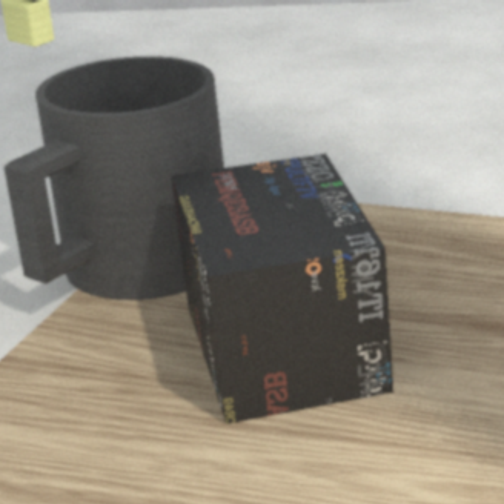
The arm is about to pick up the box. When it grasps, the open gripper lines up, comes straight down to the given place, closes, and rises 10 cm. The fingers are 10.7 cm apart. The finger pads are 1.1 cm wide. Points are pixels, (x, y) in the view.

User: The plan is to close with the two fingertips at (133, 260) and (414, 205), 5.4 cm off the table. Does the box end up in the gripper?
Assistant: Yes
